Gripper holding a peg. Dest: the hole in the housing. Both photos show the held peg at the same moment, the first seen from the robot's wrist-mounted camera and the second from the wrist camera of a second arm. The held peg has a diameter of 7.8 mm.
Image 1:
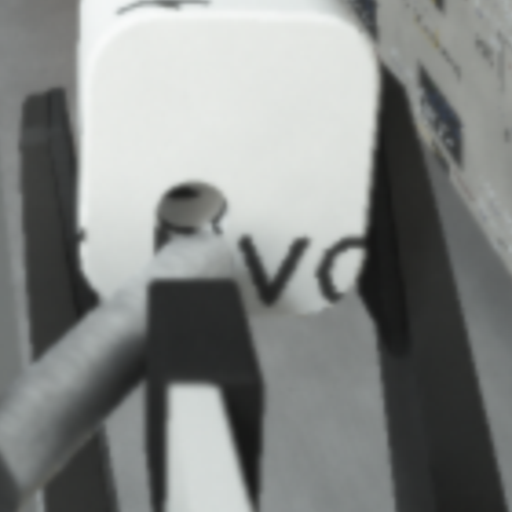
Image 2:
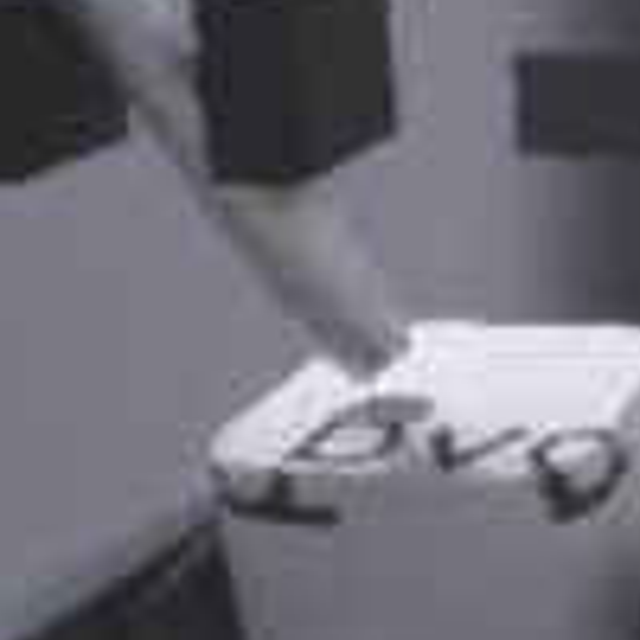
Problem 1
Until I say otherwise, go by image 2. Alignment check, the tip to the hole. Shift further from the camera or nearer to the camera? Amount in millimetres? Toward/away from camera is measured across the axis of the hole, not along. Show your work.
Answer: Image 2: tip at [387, 366], hole at [386, 411]
Image 1: tip at [211, 254], hole at [192, 214]
Let g be the gap along the axis, d the offset away from image 2's camera, and s the offset to the right in image 2
s ≈ 0.6 mm
In image 2 it looks 3.5 mm out along the axis: 0.95 g + 0.33 d = 3.5
In image 1 it looks 4.5 mm out along the axis: 0.51 g - 0.84 d - 0.17 s = 4.5
Solving: g = 4.6 mm, d = -2.7 mm
So: 2.7 mm further
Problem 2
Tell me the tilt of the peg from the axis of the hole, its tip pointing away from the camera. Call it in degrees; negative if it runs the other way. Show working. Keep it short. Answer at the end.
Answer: If it were straight, the peg would be seen about 72° from end-on
It's seen about 88° from end-on
Its tail end leans 88 - 72 = 16° further from the camera, so its tip points nearer to the camera
So: -16
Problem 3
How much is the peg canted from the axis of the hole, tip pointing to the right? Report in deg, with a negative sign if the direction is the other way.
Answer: 32
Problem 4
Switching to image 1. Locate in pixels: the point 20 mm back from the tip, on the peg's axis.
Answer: [113, 350]
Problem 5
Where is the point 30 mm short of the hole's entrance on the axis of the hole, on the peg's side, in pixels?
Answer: [231, 392]
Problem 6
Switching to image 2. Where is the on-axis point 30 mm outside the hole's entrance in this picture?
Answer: [345, 37]
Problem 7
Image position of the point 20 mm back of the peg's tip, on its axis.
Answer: [230, 161]
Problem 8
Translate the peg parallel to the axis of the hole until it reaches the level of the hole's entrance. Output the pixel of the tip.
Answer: [394, 422]
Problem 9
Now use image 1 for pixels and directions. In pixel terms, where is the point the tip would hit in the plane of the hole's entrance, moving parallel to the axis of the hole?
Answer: [206, 232]
